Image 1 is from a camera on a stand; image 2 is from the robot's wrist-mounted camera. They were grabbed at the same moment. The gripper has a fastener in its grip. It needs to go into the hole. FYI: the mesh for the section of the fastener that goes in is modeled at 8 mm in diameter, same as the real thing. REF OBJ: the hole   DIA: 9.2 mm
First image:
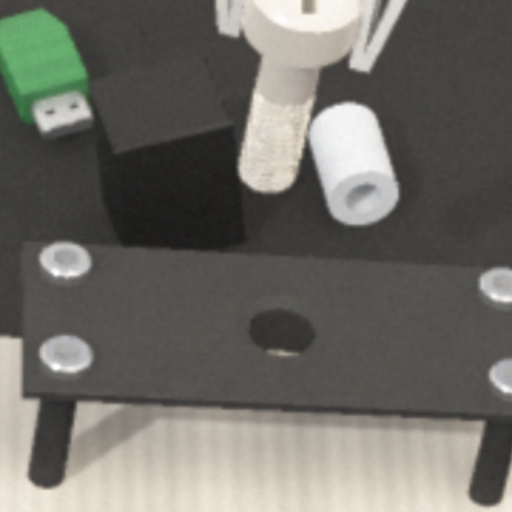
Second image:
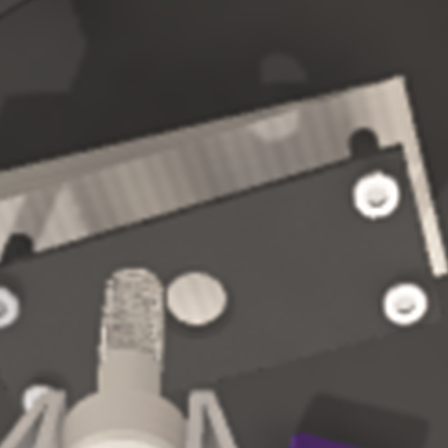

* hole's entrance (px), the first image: (282, 327)
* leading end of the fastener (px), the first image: (267, 171)
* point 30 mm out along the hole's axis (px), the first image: (316, 163)
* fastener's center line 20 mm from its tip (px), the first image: (288, 76)
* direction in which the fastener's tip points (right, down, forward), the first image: [-0.28, 0.70, 0.66]
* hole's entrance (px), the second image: (195, 302)
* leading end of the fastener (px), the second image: (134, 291)
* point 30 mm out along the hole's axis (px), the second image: (188, 404)
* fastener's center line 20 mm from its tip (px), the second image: (129, 382)
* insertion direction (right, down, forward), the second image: [0.00, -0.56, 0.83]
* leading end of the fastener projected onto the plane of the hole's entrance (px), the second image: (143, 240)
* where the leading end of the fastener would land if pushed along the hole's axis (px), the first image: (249, 264)
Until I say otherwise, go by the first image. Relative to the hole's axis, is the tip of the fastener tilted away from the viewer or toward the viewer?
away
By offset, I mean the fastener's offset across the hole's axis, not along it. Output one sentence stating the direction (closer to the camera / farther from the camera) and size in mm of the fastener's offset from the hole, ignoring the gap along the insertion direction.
The fastener is 11.4 mm farther from the camera.
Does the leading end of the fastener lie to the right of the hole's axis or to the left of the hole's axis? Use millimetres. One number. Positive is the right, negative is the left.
-6.2
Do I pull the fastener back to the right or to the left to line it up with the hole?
right
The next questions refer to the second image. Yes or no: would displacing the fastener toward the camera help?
No
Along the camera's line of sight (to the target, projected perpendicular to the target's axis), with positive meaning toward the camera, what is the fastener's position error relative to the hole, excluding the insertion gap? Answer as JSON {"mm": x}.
{"mm": 9.3}
